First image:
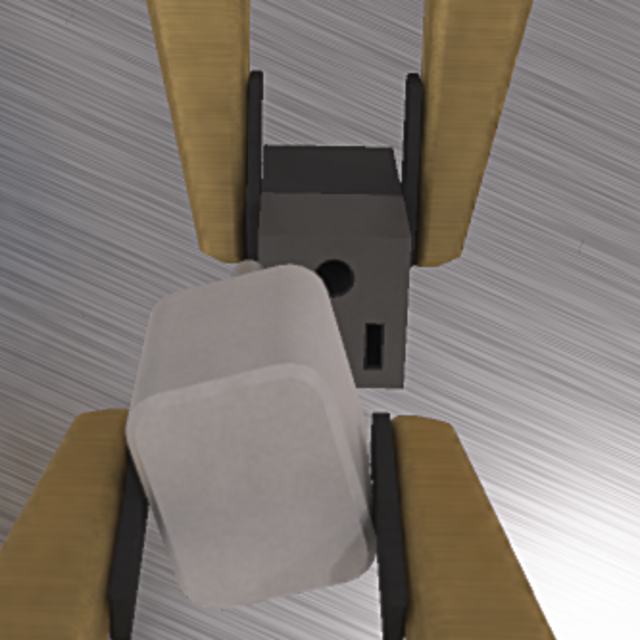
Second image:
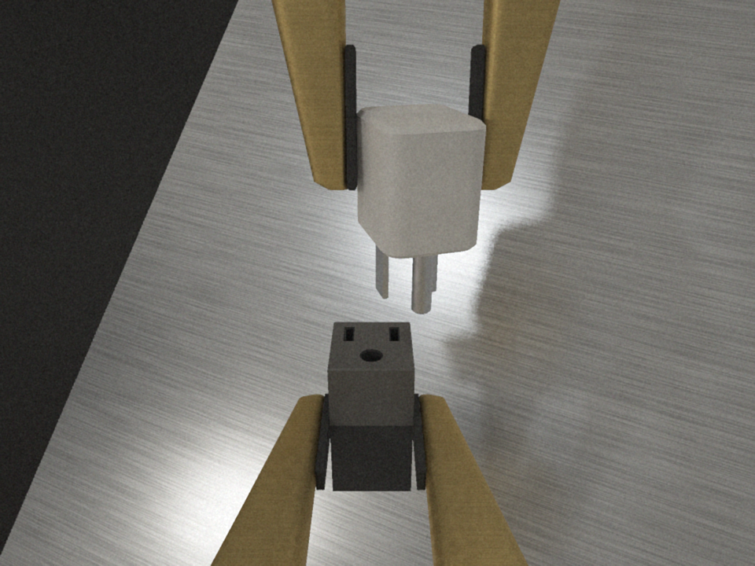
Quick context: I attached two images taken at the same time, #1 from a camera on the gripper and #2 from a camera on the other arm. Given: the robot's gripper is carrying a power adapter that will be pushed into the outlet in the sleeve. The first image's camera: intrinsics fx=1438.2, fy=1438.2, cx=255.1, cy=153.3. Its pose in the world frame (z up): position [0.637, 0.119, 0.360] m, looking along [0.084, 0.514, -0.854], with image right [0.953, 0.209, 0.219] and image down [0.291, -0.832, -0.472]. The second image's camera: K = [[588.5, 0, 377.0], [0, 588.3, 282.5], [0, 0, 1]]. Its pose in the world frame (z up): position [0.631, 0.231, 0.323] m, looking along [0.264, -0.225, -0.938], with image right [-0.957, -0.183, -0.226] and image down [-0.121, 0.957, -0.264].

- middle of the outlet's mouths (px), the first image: (332, 314)
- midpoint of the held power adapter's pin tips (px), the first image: (261, 313)
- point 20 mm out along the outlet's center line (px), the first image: (336, 378)
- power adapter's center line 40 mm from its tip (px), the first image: (254, 473)
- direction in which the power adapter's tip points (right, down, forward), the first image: [0.02, -0.33, 0.94]
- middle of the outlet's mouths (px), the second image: (371, 343)
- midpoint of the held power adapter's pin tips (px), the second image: (412, 299)
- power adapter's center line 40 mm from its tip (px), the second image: (417, 135)
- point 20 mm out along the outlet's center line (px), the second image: (371, 277)
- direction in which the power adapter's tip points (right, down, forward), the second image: [0.00, 0.90, 0.44]
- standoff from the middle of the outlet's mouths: 18 mm
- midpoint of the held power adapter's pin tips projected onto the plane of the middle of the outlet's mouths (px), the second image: (410, 360)
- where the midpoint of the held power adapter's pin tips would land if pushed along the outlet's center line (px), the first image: (264, 260)

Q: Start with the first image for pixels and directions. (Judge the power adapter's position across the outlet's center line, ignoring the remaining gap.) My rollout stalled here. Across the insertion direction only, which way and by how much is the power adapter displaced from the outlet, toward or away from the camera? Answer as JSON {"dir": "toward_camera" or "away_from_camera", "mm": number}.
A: {"dir": "toward_camera", "mm": 9}

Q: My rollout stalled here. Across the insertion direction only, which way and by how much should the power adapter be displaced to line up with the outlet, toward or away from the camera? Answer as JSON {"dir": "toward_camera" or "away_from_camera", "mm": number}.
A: {"dir": "away_from_camera", "mm": 9}

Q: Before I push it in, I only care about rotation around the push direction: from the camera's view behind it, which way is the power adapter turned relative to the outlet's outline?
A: Counterclockwise

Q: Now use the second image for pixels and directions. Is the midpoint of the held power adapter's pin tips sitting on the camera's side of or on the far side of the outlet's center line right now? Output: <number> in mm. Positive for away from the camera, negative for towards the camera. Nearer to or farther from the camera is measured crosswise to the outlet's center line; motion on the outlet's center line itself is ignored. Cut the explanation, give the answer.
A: -8

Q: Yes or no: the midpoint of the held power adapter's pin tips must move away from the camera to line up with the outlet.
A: yes
